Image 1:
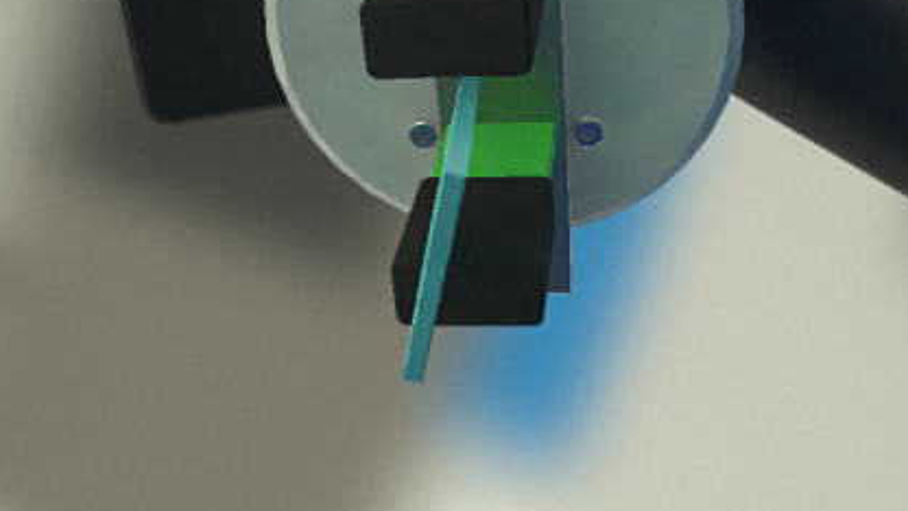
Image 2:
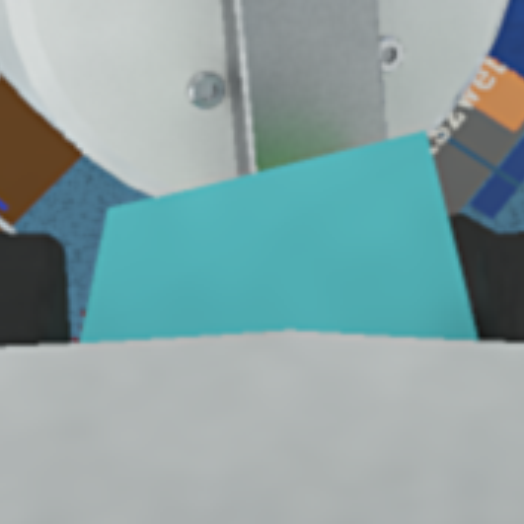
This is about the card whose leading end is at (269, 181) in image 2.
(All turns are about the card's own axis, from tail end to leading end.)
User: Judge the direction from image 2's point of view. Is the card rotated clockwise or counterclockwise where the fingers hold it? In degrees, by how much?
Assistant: counterclockwise, 15 degrees

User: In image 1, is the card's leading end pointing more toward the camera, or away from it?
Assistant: toward
